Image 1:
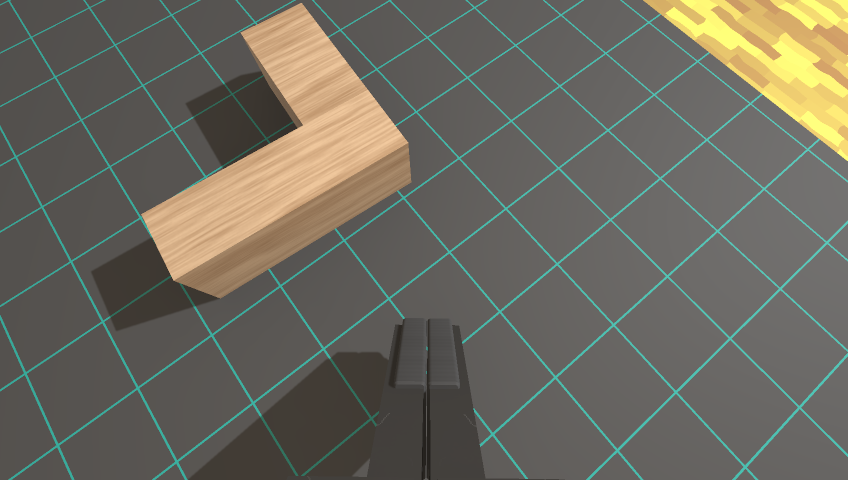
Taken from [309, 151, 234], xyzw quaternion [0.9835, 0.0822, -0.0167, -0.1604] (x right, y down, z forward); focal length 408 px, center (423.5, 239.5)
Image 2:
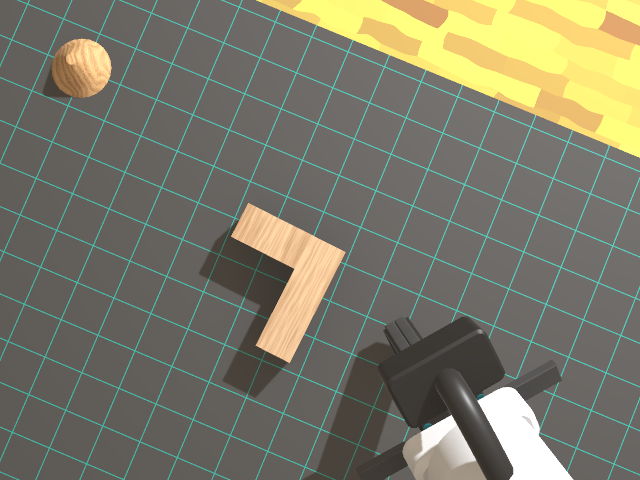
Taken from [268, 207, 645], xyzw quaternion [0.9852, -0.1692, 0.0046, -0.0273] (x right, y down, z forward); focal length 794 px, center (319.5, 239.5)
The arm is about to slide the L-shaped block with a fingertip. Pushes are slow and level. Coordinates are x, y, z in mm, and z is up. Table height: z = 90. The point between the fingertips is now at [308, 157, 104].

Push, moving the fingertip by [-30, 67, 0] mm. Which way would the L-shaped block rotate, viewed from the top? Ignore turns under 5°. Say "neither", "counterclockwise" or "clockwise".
counterclockwise

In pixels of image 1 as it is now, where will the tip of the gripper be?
[376, 154]

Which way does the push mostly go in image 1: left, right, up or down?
up

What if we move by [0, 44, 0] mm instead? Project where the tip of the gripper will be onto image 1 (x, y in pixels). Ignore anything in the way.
[448, 224]

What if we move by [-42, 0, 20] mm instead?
[273, 326]

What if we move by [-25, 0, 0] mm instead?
[346, 342]
